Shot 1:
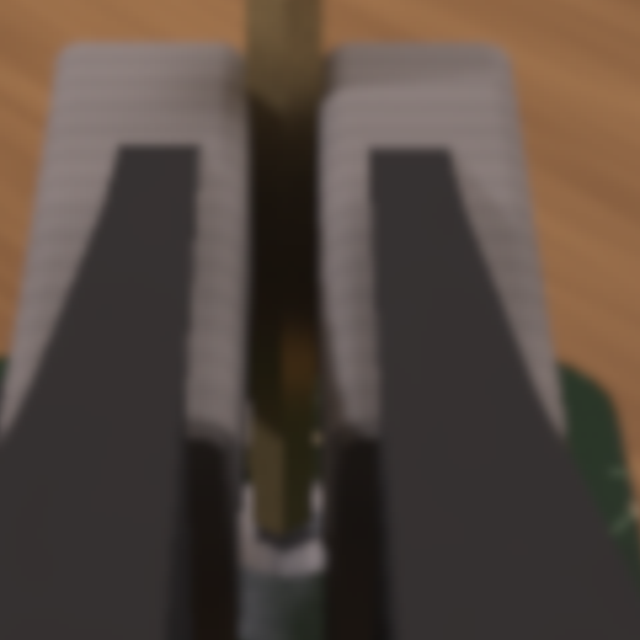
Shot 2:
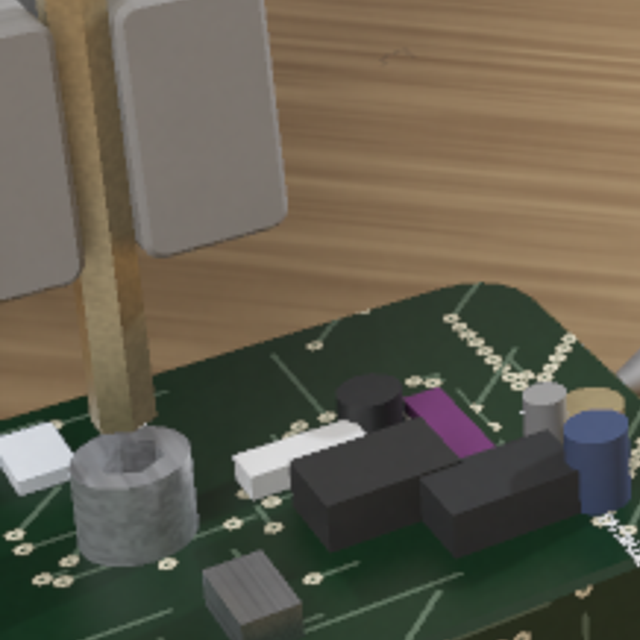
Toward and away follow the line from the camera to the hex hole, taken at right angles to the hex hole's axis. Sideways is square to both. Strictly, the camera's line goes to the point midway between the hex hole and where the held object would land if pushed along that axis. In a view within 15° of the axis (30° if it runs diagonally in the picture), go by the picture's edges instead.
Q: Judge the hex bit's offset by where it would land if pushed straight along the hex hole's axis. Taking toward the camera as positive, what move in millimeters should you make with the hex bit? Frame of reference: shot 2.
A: 1.2 mm

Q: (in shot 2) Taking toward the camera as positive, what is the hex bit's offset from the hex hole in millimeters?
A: -1.2 mm

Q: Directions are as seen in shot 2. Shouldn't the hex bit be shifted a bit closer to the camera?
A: Yes

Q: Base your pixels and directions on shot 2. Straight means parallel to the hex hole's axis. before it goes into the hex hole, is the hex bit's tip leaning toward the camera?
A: yes

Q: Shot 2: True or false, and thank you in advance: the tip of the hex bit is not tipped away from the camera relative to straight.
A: True
